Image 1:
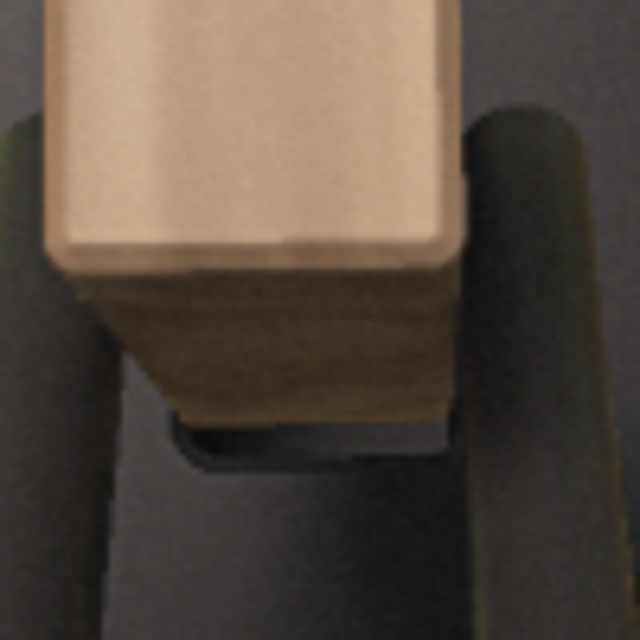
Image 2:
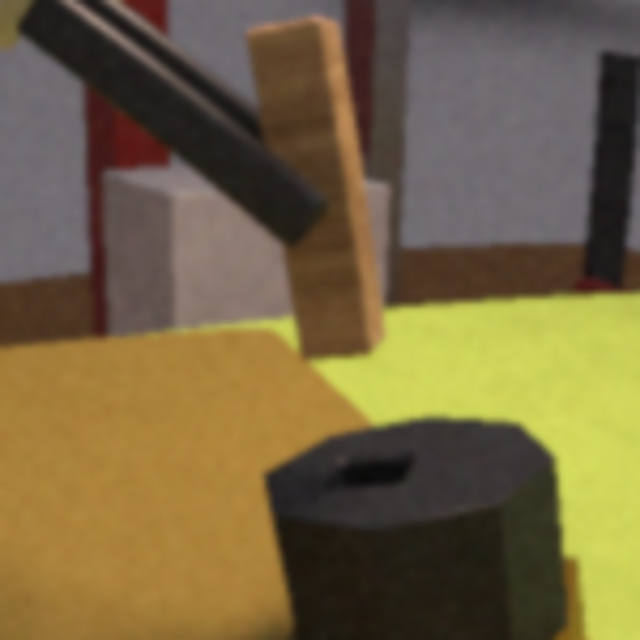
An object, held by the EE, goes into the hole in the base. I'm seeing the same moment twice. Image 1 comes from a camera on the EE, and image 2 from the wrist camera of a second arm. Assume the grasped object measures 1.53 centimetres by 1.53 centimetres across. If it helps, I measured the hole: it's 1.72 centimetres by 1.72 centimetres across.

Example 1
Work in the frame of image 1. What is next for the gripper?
It's lined up and straight, so slide it straight in.
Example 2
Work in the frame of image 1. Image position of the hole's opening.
(321, 318)
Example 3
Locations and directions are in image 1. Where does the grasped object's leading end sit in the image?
(312, 287)
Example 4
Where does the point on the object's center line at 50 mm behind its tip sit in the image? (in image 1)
(272, 140)
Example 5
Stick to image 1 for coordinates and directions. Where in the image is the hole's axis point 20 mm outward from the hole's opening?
(315, 288)
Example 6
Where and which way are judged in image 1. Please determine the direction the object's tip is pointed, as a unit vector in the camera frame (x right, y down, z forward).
[0.04, 0.17, 0.99]
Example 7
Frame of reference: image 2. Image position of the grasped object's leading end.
(344, 350)
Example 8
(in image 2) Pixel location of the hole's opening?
(368, 470)
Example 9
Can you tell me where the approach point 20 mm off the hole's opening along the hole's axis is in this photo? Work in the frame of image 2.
(353, 383)
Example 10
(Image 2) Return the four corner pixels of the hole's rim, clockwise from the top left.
(340, 458), (414, 454), (399, 483), (320, 488)
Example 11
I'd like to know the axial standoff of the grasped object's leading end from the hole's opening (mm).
27 mm
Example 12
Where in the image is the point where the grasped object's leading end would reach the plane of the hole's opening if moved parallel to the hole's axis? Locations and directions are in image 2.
(365, 470)
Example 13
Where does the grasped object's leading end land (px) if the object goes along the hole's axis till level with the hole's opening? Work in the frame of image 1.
(320, 328)
